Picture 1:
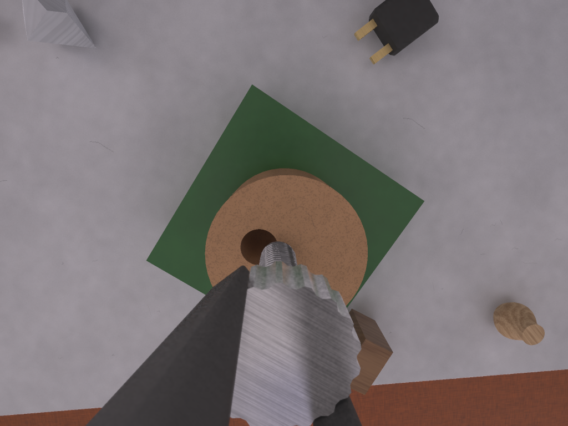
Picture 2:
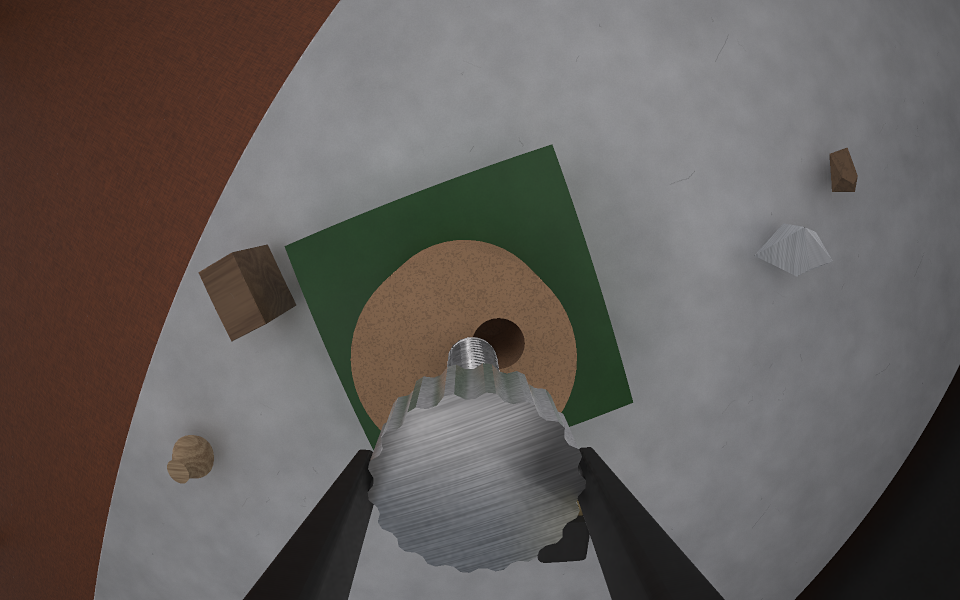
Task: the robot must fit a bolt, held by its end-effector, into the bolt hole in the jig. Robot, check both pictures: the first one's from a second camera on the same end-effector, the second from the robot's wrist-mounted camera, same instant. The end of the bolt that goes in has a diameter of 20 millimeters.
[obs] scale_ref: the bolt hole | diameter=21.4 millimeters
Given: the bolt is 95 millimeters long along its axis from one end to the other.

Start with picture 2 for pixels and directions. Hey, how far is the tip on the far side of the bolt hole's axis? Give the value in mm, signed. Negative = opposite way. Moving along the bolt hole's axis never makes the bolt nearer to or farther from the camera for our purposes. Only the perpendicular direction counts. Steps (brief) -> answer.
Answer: Picture 2: tip at (472,359), bolt hole at (498,343)
Picture 1: tip at (278,257), bolt hole at (259,247)
Let g be the gap along the axis, d the offset away from picture 2's camera, and s the offset to the right in picture 2
s ≈ -11.0 mm
In picture 2 it looks 4.0 mm out along the axis: 0.28 g + 0.95 d + 0.09 s = 4.0
In picture 1 it looks 3.9 mm out along the axis: 0.29 g - 0.77 d - 0.56 s = 3.9
Solving: g = 3.5 mm, d = 4.2 mm
Final answer: 4.2
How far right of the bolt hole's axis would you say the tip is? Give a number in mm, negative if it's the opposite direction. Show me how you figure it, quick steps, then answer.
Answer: Tip at (472,359), bolt hole at (498,343)
Gap along the axis ≈ 3.4 mm
Pushed straight in, it lands at (472,357)
Its miss has a component of 27.4 px left
Scale that way ≈ 2.48 px/mm
Offset = 27.4 / 2.48 = 11.0 mm
Final answer: -11.0
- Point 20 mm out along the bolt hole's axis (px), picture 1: (257,258)
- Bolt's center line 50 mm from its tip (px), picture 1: (278,295)
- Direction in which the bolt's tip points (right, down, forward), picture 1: [-0.02, -0.19, 0.98]
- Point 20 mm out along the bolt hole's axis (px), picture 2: (501,359)
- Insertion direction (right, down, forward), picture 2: [-0.02, -0.19, 0.98]
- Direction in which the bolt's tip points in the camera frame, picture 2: [-0.02, -0.19, 0.98]
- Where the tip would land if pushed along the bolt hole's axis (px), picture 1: (278,255)
